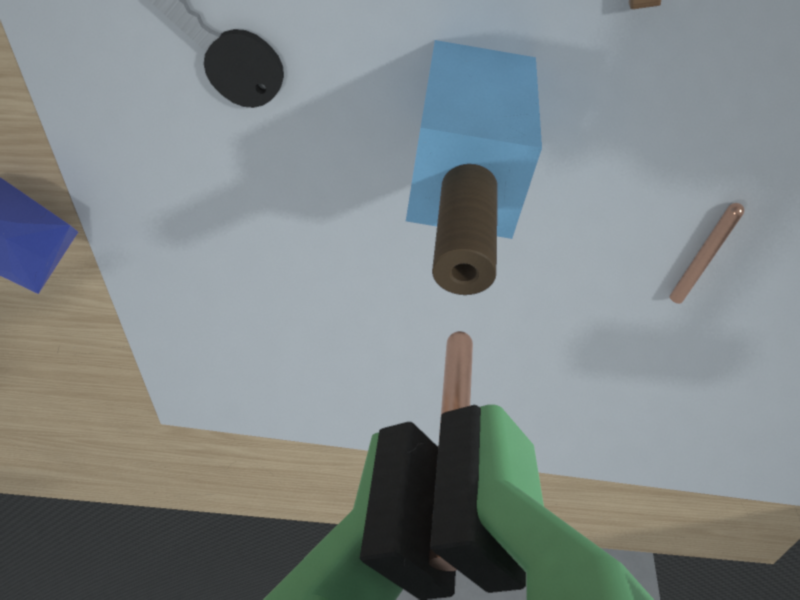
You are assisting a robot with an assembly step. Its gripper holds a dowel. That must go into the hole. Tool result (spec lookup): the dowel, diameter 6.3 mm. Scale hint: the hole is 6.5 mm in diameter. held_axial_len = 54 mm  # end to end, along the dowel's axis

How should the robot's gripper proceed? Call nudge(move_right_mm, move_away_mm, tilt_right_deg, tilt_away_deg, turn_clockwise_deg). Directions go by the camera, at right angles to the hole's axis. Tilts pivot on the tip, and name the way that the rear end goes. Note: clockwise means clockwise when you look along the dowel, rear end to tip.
nudge(0.0, 0.1, 0, 0, 0)
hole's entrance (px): (464, 274)
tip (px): (460, 334)
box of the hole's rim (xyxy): [451, 265, 476, 282]
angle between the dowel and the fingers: 0°
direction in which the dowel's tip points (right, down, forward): [0.10, -0.73, 0.68]
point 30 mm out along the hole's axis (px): (458, 366)
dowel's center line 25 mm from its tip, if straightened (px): (454, 425)
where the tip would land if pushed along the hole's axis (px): (464, 273)
